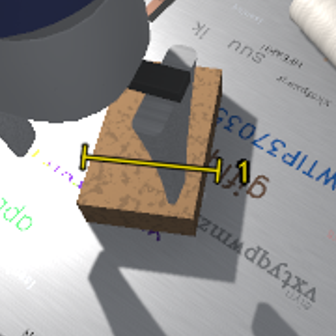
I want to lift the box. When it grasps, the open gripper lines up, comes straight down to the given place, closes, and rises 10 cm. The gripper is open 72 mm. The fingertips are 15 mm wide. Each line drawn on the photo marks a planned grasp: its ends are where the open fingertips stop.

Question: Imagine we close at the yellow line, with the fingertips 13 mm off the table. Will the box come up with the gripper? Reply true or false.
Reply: true
